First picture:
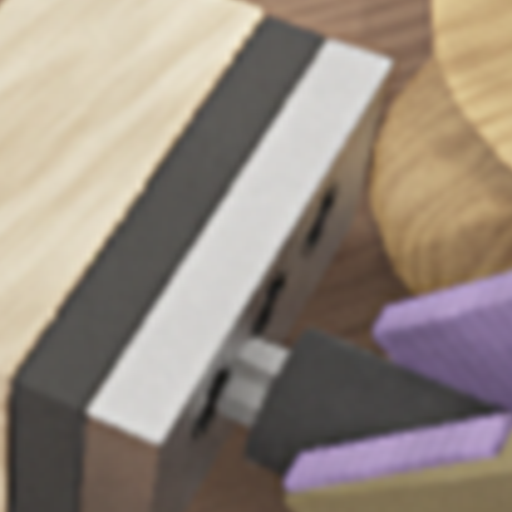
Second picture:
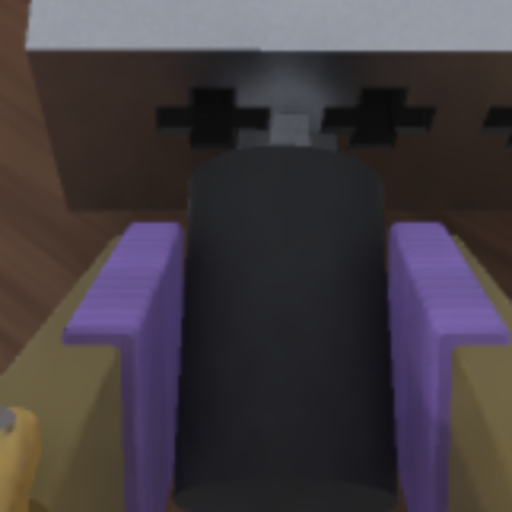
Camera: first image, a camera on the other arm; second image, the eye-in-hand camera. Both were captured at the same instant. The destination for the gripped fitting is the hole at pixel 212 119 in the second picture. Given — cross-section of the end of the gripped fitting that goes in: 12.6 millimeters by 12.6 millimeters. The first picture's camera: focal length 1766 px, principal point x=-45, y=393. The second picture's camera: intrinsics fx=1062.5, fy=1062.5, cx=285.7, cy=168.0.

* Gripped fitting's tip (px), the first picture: x=237, y=374
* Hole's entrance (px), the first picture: x=212, y=400
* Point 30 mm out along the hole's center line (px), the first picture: x=406, y=481
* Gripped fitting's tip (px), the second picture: x=286, y=140
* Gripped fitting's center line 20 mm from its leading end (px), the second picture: x=286, y=281
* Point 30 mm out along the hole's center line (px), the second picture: x=211, y=345
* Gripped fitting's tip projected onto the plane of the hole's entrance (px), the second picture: x=286, y=137
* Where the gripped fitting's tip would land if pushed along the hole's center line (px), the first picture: x=235, y=373
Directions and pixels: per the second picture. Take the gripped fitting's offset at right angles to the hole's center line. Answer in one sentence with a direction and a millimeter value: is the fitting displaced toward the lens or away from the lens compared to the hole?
It is displaced 4.4 mm away from the lens.
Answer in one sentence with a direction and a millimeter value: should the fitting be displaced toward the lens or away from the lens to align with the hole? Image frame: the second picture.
It should be displaced 4.4 mm toward the lens.
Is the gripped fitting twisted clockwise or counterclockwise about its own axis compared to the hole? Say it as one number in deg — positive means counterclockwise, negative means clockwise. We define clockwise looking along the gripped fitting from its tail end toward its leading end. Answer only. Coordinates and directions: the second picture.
-2
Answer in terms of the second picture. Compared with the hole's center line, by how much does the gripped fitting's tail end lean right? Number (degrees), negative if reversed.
-2
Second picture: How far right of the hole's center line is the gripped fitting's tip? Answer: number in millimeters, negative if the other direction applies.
9.3
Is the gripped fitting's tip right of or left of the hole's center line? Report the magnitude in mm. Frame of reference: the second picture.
9.3 mm right
